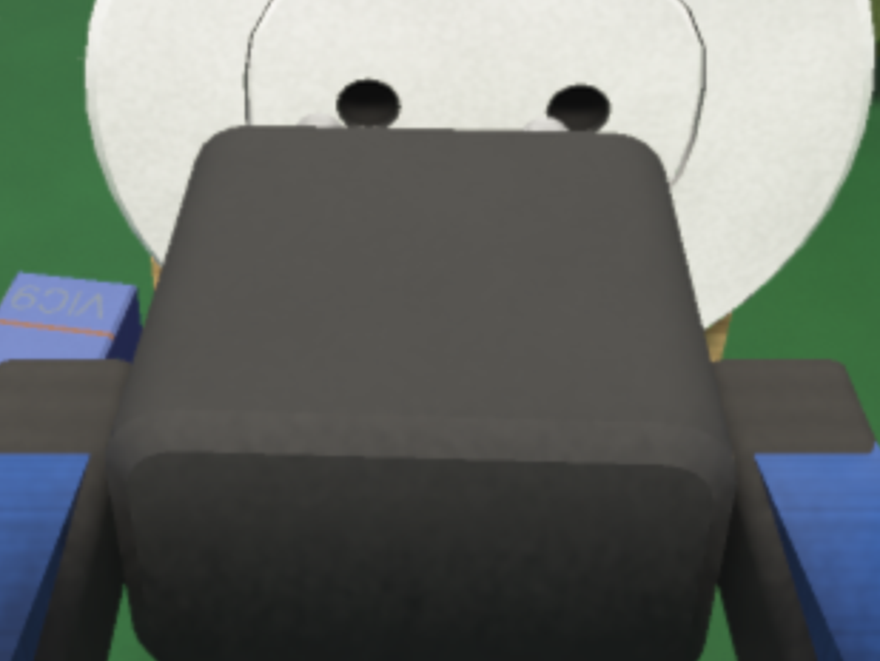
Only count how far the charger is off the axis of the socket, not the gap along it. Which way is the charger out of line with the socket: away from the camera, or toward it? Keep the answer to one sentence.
It is out of line toward the camera.

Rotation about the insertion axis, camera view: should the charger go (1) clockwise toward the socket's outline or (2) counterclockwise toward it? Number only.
1

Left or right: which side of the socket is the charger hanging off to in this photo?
left

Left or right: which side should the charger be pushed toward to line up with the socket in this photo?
right

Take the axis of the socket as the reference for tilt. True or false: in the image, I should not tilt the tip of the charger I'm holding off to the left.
False

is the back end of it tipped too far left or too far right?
left

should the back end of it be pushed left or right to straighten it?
right

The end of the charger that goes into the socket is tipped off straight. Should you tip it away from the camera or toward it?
toward

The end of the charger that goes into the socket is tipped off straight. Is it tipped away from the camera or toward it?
away

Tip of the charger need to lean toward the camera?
Yes
